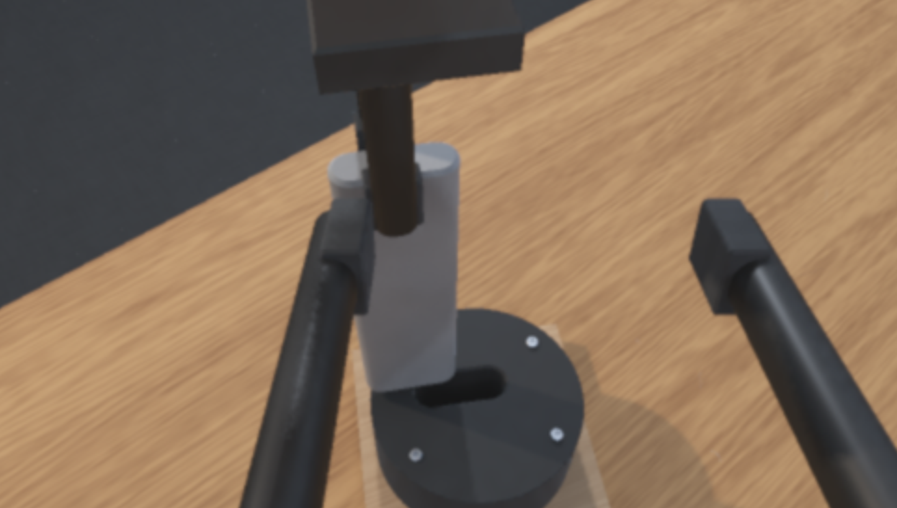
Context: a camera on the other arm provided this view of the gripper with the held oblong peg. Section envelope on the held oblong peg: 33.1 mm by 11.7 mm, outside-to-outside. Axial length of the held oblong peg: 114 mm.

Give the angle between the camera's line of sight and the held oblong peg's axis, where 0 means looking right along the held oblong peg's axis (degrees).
27.0°

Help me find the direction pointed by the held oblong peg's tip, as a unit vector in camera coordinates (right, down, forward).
[0.00, 0.60, 0.80]

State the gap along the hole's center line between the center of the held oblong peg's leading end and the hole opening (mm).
3.8 mm

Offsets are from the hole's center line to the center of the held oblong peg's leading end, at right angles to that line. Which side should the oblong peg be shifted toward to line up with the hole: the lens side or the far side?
the lens side

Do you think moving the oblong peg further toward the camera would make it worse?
No

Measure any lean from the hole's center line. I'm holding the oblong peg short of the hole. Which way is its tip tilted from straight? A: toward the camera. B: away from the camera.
B

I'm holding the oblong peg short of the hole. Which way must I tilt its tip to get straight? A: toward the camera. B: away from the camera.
A

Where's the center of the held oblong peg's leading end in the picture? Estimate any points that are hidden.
(410, 374)

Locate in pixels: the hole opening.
(460, 386)

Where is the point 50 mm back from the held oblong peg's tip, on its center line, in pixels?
(405, 301)

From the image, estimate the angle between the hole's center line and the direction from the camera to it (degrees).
28.3°

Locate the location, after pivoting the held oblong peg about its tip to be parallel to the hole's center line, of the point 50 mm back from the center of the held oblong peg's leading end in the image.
(406, 296)

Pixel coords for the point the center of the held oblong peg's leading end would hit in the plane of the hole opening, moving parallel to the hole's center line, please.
(411, 379)

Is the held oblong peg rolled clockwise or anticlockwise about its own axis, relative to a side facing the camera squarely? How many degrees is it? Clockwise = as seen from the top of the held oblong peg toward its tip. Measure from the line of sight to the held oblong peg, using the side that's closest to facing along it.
anticlockwise, 4.4°

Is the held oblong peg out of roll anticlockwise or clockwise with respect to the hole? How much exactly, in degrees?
anticlockwise, 1.3°
